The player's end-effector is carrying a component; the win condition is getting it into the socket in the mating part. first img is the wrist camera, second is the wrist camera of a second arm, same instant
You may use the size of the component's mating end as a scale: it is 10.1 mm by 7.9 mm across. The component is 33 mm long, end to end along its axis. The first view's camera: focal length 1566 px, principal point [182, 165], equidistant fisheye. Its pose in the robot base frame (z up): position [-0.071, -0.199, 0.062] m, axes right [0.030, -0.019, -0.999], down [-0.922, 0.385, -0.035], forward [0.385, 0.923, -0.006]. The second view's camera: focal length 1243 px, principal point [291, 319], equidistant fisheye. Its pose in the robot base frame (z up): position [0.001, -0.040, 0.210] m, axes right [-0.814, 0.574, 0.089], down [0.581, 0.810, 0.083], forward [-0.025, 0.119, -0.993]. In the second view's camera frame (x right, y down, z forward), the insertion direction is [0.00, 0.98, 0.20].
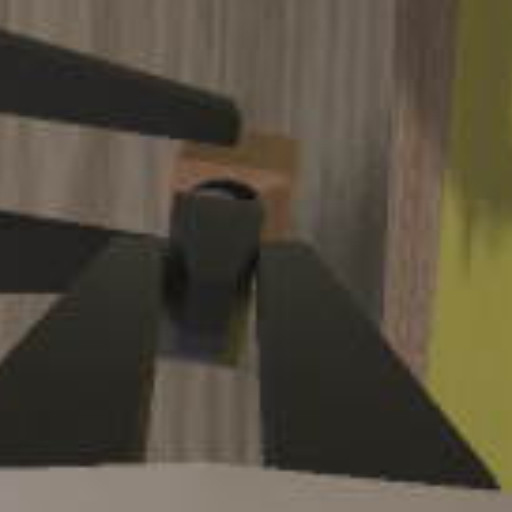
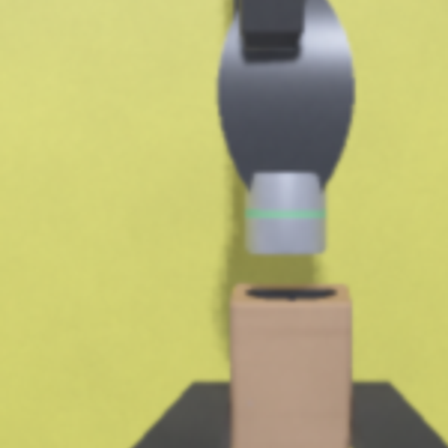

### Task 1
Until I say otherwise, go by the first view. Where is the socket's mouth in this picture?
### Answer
[223, 226]

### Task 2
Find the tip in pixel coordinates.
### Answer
[209, 230]

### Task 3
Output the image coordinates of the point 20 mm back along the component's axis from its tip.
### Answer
[207, 279]

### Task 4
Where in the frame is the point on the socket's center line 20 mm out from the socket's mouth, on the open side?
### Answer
[206, 270]

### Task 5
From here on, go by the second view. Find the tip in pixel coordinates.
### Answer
[286, 252]

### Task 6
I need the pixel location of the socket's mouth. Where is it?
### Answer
[291, 292]

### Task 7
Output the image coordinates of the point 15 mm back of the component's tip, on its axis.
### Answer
[286, 130]

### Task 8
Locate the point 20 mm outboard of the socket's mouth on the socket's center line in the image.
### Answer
[291, 132]

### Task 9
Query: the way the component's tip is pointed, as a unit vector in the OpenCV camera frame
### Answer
[0.00, 0.99, 0.11]

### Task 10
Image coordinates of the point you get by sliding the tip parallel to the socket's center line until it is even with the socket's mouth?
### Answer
[286, 294]

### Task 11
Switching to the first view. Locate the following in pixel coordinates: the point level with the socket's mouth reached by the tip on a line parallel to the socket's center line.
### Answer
[213, 219]

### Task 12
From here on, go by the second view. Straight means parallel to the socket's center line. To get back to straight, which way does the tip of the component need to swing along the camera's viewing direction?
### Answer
Away from the camera

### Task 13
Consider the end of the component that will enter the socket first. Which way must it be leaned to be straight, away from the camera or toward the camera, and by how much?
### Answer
Away from the camera, 5°

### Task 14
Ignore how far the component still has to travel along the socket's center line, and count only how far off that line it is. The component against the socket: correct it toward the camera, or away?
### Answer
away

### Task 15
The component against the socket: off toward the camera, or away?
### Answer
toward the camera
